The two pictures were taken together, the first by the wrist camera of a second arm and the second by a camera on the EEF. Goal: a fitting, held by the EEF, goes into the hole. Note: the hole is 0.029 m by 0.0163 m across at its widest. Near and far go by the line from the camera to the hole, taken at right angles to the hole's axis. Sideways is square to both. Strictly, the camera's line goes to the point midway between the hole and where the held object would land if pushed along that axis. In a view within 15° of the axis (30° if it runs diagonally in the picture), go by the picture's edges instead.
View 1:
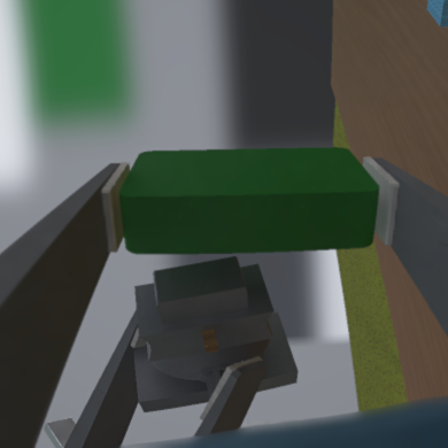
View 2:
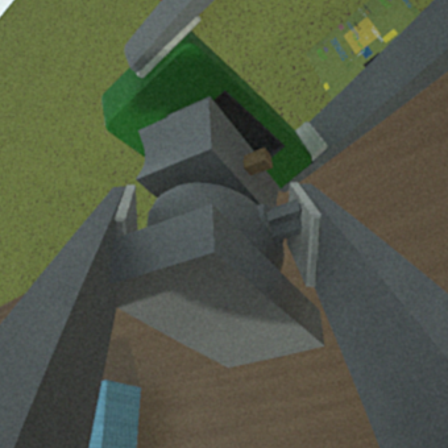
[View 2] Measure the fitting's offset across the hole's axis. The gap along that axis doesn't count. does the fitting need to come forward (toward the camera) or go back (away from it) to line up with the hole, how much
back, 16.2 mm

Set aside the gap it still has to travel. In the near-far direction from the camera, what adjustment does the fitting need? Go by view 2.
Move it farther from the camera.

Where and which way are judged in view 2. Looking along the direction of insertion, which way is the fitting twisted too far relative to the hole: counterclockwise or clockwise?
clockwise

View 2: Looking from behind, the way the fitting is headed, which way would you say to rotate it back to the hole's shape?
Counterclockwise.

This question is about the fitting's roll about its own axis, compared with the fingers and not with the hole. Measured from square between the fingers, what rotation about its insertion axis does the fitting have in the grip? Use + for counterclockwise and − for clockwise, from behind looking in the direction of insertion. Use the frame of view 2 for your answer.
31°

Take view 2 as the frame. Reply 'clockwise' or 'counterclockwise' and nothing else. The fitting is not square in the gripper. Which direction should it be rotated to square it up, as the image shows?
clockwise

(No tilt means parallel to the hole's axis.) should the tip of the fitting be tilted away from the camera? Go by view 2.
yes

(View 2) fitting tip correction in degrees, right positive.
-15

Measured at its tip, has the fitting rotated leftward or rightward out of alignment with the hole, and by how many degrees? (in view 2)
Rightward, 15°

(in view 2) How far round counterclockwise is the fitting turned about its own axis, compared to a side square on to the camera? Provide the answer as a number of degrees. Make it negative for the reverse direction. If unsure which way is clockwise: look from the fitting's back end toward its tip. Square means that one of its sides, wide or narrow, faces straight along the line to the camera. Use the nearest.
27
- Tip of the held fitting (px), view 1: (198, 279)
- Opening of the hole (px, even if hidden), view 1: (258, 230)
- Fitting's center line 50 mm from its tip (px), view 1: (213, 364)
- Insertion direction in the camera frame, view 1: [-0.02, -0.95, -0.32]
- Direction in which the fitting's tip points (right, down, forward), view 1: [-0.06, -0.81, -0.59]
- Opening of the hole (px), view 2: (235, 138)
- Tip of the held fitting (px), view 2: (212, 133)
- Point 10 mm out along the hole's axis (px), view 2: (244, 157)
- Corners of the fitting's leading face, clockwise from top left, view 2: (168, 115), (209, 96), (253, 150), (215, 165)
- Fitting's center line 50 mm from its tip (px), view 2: (222, 308)
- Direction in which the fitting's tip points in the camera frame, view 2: [-0.01, -0.81, 0.58]
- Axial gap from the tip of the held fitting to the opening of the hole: 14.8 mm
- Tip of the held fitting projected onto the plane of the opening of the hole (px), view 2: (200, 105)
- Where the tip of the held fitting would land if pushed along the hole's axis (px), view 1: (195, 233)

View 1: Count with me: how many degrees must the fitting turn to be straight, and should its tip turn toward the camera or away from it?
17 degrees, away from the camera.

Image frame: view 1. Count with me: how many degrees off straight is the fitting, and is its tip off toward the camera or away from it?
17 degrees, toward the camera.
